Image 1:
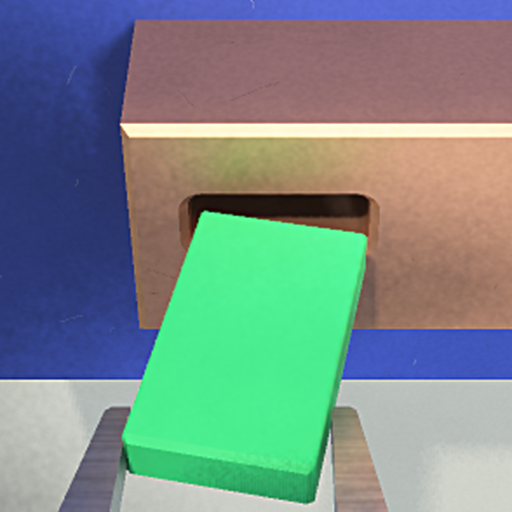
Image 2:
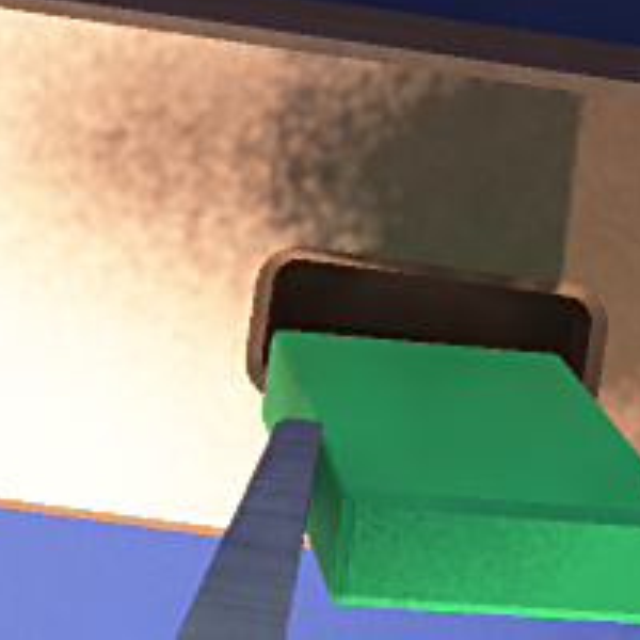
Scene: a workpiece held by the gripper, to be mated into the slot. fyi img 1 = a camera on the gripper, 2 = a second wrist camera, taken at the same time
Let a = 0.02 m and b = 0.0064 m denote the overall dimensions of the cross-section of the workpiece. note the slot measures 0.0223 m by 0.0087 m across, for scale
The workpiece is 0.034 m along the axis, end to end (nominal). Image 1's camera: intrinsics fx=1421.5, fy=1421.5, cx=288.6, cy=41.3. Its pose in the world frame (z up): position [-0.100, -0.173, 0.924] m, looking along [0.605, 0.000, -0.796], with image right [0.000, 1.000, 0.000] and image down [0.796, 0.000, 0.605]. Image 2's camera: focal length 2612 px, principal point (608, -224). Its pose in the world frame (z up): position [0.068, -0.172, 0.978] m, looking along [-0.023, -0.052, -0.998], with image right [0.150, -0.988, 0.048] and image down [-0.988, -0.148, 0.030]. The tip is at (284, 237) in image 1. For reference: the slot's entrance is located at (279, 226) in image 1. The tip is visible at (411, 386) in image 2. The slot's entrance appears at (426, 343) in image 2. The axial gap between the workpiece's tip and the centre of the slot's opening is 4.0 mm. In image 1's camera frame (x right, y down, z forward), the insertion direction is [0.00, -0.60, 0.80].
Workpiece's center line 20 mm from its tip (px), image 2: (468, 480)
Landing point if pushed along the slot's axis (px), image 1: (284, 214)
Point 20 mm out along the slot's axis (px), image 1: (278, 353)
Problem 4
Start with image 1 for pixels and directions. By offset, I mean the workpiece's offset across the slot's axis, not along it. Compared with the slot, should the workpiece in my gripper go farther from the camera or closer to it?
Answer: It should go farther from the camera.
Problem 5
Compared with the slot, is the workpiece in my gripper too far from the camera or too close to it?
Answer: It's too close to the camera.
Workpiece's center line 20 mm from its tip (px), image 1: (247, 366)
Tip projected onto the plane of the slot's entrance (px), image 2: (413, 370)
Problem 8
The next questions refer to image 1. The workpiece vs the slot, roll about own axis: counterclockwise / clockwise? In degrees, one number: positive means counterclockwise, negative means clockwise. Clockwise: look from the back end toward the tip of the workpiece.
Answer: 0
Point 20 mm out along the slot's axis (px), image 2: (419, 423)
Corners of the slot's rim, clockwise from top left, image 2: (275, 258), (596, 303), (577, 427), (256, 383)
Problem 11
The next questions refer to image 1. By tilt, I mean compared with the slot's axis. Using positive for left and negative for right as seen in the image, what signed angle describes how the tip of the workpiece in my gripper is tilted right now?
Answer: -11°
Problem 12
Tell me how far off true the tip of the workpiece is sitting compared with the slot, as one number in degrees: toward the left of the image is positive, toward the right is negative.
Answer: -11°
